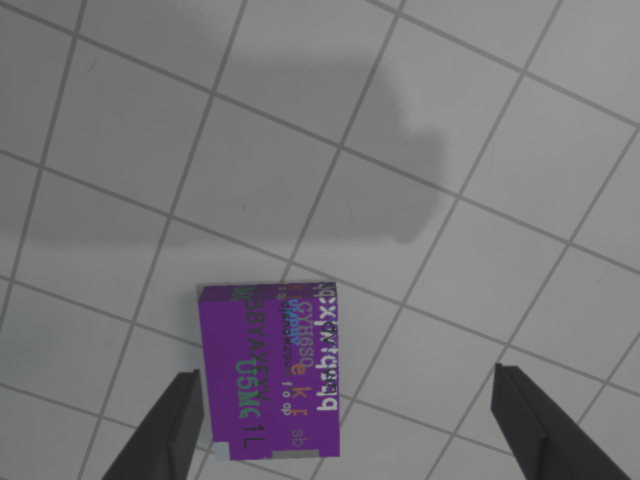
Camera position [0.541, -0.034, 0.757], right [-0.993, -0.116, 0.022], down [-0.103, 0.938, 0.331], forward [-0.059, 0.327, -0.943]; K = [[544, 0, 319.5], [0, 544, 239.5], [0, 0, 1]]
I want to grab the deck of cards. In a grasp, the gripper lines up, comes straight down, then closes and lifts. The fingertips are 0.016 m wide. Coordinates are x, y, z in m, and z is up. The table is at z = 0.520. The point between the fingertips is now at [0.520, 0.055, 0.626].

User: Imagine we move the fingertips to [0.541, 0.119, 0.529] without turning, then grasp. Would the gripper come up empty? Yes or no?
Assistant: No

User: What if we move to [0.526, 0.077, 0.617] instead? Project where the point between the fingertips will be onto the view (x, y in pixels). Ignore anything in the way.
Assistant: [315, 430]

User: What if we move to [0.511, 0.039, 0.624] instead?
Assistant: [385, 338]
